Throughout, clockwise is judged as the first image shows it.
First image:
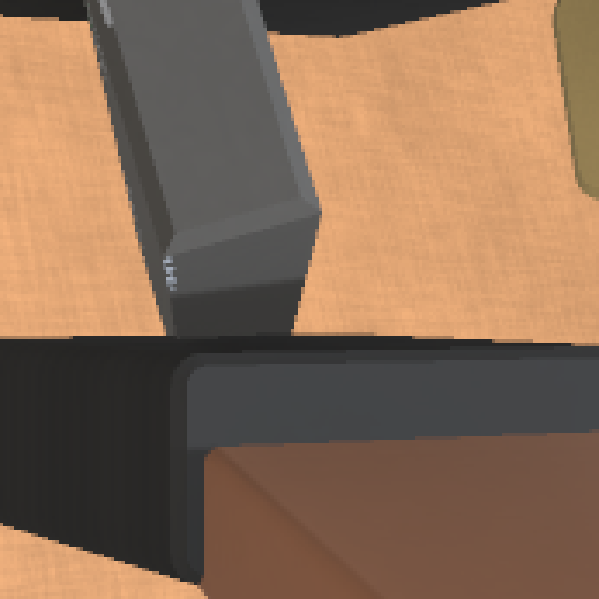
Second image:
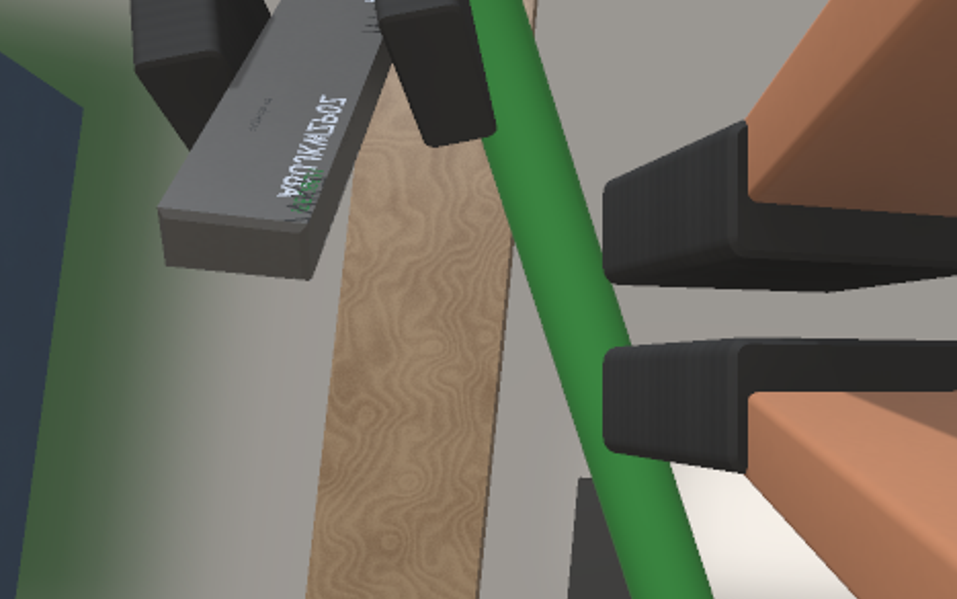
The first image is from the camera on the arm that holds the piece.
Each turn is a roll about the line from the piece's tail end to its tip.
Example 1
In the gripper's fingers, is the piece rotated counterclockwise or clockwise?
Counterclockwise
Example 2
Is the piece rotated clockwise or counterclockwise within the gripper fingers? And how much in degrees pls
16° counterclockwise
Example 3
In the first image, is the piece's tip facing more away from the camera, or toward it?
Away
